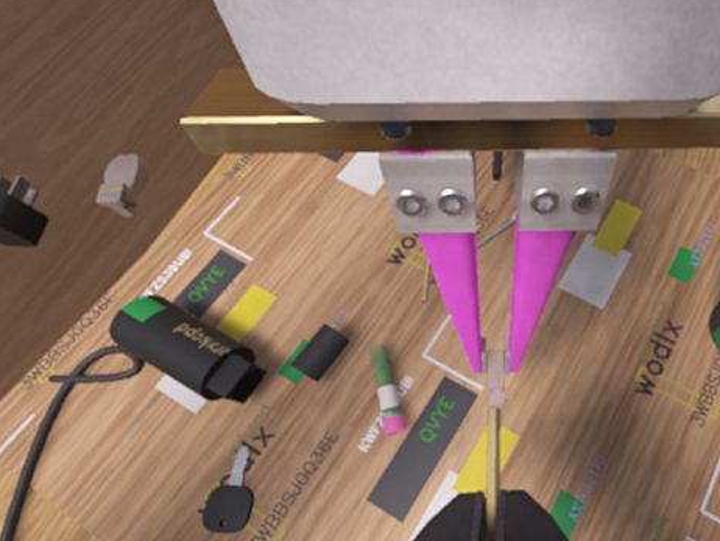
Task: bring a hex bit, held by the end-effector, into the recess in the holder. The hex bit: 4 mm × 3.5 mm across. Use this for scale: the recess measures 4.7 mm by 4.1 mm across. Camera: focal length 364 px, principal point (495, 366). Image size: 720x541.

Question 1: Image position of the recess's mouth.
(496, 406)
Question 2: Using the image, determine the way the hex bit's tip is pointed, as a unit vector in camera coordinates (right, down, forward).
[0.01, -0.92, 0.38]
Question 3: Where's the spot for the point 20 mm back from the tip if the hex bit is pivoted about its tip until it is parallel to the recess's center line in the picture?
(496, 480)
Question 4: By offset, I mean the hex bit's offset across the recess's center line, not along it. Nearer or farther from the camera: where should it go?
farther
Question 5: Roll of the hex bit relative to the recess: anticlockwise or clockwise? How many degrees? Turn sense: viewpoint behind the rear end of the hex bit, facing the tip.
Unclear from this view: somewhere between 30 degrees clockwise and 23 degrees anticlockwise. I'd look again from closer, or from another side.
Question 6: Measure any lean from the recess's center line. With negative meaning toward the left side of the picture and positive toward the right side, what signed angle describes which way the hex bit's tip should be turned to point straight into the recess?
-3°
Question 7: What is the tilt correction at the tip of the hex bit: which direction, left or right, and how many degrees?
Left, 3°
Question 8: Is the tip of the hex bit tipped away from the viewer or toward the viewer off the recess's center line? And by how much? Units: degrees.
2 degrees away
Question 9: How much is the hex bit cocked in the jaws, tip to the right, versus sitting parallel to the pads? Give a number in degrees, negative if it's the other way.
3
